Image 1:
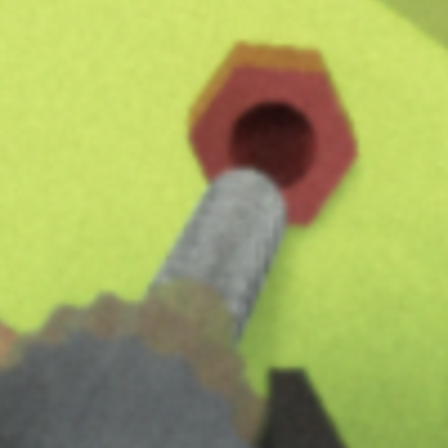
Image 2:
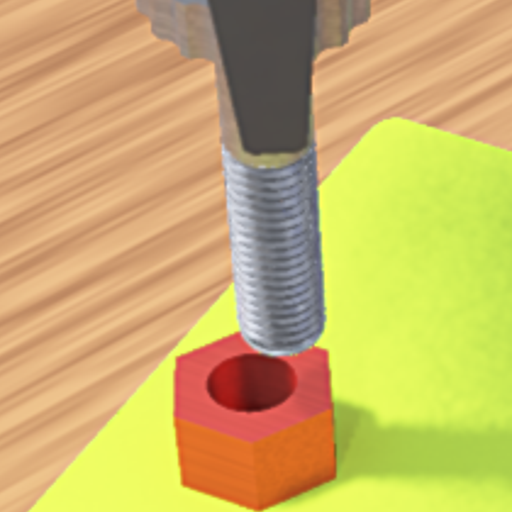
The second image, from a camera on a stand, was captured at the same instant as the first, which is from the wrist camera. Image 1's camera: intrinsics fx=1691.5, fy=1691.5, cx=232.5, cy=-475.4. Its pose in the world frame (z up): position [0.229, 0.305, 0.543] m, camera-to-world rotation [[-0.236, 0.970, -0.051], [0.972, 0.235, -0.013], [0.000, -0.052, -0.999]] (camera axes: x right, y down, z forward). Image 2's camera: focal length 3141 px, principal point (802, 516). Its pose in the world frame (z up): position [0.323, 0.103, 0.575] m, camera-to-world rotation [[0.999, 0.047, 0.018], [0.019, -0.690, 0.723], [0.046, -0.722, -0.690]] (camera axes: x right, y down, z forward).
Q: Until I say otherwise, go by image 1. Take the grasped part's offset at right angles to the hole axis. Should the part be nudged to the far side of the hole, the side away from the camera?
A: No
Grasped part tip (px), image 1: (243, 213)
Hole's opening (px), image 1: (272, 145)
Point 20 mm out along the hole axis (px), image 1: (278, 222)
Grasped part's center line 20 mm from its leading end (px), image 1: (198, 304)
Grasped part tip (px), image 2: (282, 324)
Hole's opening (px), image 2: (251, 382)
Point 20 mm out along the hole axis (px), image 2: (234, 211)
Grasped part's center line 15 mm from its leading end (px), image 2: (274, 214)
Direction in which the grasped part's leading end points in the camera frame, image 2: [-0.08, 0.59, 0.80]
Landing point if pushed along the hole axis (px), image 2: (289, 398)
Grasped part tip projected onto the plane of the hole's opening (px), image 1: (243, 179)
